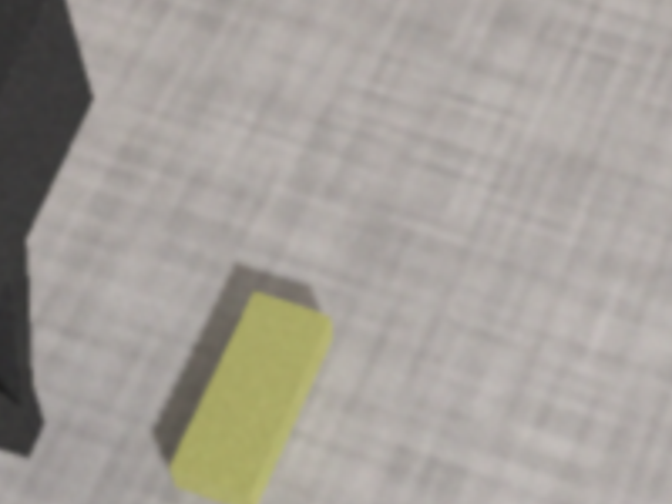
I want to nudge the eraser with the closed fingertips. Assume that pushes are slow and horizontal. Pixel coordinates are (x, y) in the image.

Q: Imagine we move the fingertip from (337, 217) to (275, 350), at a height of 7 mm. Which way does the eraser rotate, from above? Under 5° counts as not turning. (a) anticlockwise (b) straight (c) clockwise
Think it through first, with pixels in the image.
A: In the image, it goes mostly down.
The center of mass is at (254, 400).
The push's line passes through the center of mass.
Pushing down, through the center of mass, slides it with almost no turn.
Answer: b
